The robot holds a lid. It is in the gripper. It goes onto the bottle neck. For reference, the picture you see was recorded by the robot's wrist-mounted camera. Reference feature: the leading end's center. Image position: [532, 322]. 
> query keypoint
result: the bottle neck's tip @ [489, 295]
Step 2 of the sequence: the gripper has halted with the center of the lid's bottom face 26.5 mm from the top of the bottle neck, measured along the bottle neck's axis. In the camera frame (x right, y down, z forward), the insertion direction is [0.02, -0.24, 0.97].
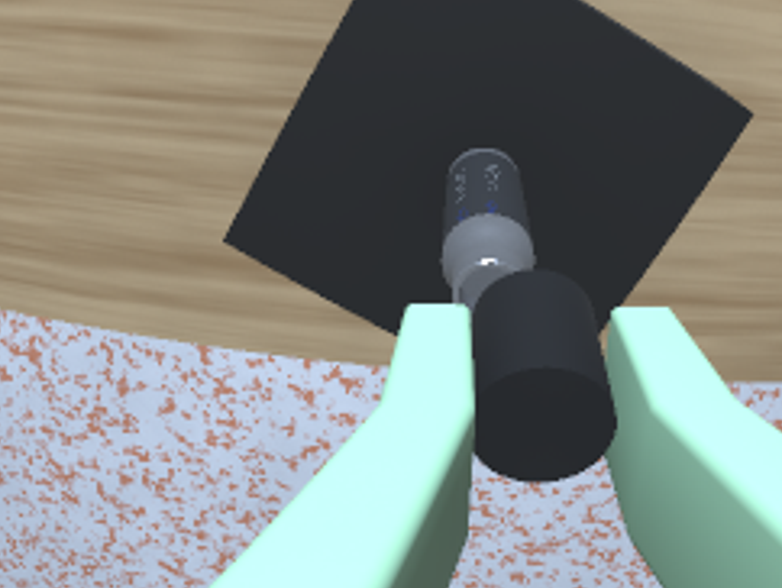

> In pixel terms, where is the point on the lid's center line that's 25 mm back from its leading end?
[540, 408]
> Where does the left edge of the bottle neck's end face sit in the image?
[451, 298]
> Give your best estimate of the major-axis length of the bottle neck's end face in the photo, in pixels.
76 px
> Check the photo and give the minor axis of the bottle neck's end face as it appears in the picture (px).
66 px
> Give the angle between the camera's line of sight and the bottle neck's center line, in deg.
28°
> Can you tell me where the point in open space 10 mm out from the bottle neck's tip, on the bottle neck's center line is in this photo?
[491, 318]
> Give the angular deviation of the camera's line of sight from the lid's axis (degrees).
31°
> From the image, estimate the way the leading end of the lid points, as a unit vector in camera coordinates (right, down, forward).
[0.04, -0.25, 0.97]
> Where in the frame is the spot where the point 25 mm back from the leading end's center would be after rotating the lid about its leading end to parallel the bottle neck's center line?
[544, 405]
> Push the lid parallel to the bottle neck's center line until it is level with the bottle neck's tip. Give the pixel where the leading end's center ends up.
[523, 257]
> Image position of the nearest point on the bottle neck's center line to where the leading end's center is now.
[493, 363]
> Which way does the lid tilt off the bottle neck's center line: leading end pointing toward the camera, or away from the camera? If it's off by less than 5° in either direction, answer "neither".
neither
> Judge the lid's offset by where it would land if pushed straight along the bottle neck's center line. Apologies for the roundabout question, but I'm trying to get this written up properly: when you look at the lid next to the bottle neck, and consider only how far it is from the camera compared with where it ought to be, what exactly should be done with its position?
Move it farther from the camera
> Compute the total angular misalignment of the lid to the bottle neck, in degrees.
2°
